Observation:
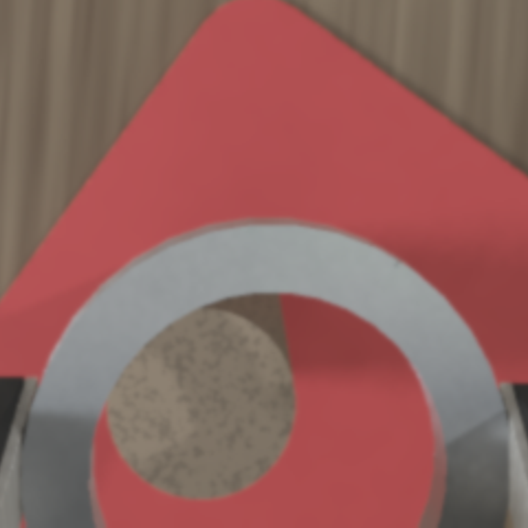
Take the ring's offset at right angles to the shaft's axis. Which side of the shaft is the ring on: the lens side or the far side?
the lens side
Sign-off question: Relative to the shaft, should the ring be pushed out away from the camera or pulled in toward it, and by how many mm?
Out away from the camera, 4.5 mm
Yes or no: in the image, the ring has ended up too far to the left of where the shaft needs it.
No
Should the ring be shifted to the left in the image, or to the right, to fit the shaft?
It should be shifted to the left.
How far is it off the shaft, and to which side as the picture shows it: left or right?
5.8 mm to the right
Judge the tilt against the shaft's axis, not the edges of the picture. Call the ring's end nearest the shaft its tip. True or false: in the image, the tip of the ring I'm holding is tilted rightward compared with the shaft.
False
